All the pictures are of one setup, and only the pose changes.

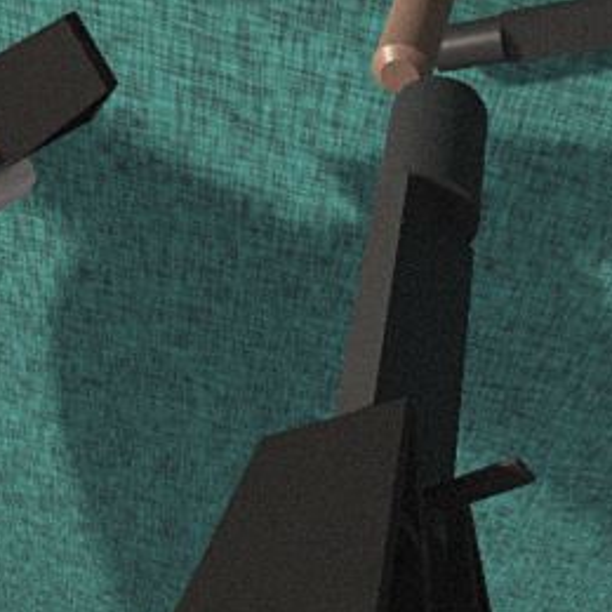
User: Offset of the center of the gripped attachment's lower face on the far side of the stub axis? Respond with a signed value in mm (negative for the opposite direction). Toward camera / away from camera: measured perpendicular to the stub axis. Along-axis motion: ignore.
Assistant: -4.4
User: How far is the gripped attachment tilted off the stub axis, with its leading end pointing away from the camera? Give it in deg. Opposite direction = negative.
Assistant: 4

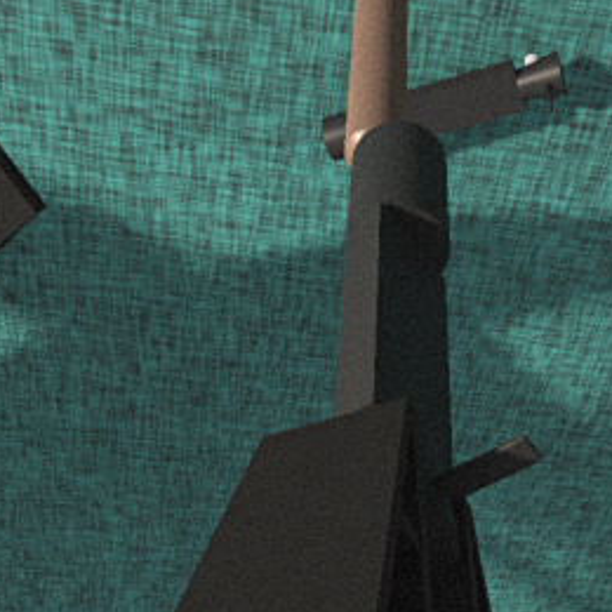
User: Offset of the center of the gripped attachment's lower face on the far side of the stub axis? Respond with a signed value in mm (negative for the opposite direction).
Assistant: -1.4
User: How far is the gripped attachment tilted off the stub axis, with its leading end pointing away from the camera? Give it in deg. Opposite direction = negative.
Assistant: 5

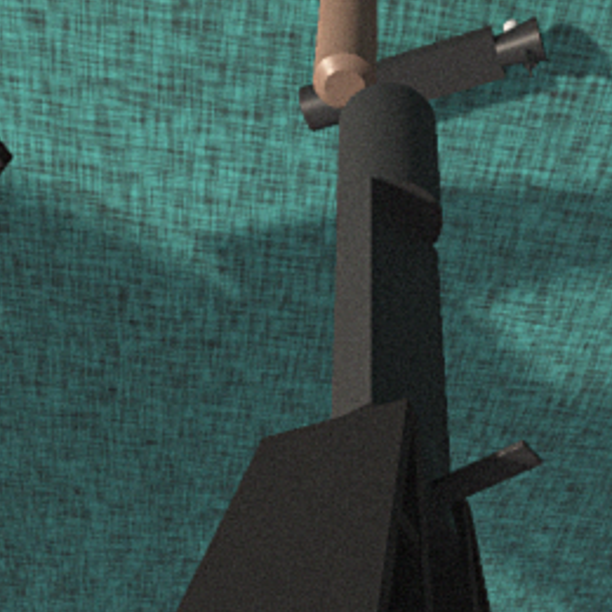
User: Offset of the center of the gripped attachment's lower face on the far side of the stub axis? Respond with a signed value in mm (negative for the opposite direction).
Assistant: 1.8
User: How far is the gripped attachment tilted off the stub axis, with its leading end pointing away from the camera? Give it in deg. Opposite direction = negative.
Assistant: 0

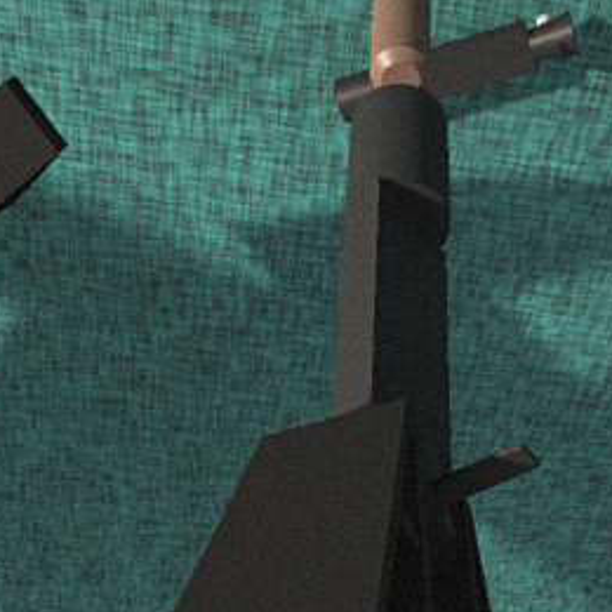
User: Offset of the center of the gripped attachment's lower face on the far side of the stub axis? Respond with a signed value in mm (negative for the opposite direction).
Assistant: 0.0
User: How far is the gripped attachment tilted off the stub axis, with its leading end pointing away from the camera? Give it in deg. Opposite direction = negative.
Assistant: 0

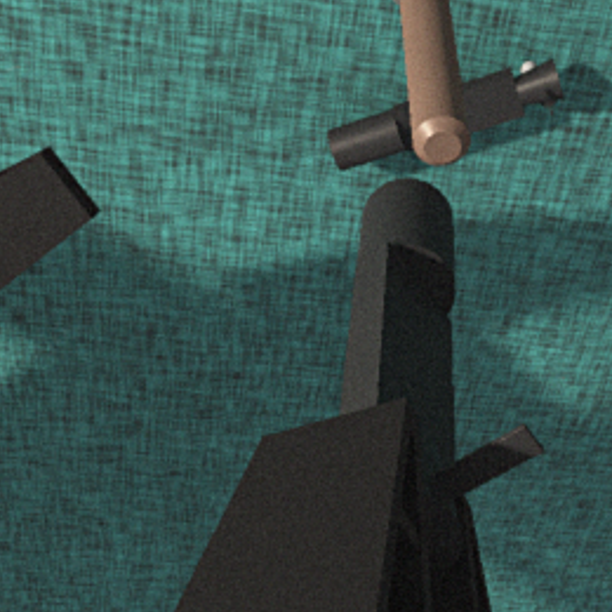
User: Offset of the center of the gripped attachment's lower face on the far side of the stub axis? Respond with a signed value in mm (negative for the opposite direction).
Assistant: 2.4
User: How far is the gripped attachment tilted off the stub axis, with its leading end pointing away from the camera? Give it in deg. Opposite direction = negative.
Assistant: 12

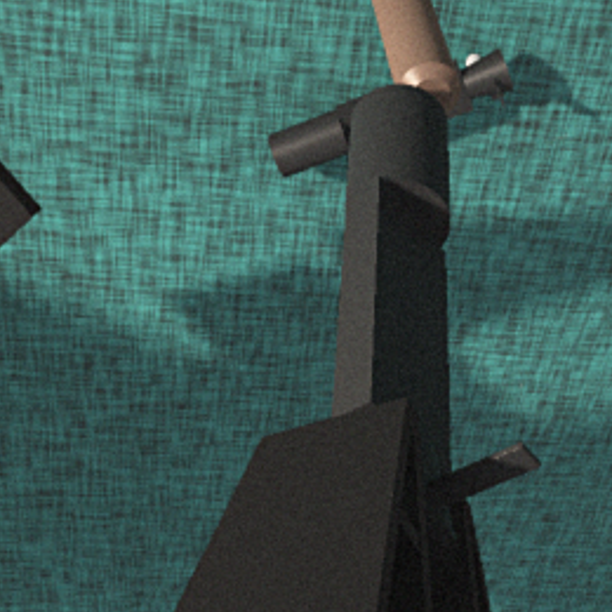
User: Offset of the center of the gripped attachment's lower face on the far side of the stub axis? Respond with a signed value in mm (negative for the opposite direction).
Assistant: 1.0
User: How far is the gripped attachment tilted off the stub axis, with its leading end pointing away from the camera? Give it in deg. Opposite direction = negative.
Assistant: -1

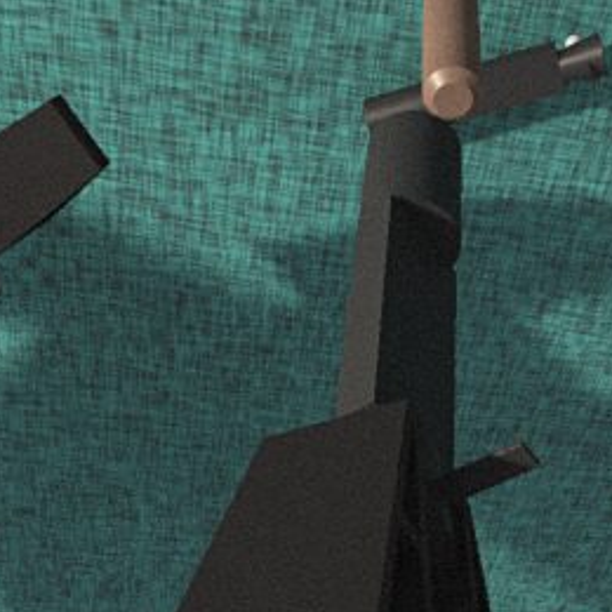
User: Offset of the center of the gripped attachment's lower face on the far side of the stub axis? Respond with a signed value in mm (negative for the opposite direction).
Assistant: 2.1
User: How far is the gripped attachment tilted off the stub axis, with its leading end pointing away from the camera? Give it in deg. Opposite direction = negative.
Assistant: 3

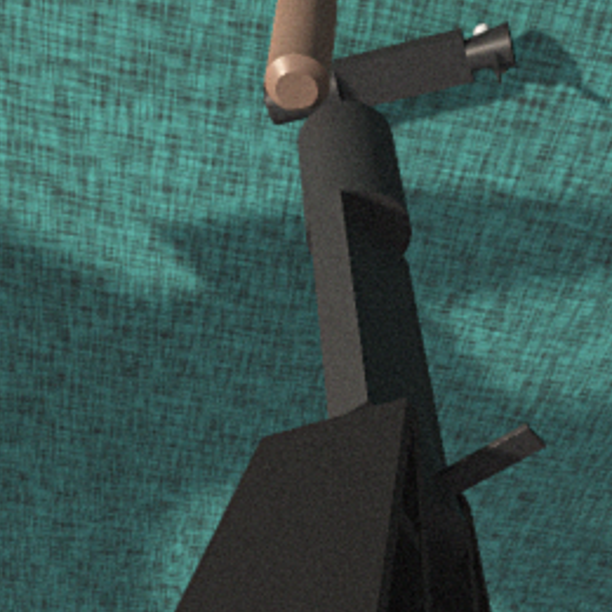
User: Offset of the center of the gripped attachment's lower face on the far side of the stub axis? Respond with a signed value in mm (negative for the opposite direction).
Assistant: 6.9
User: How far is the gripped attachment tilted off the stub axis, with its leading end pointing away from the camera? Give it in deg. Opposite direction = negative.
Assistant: 3
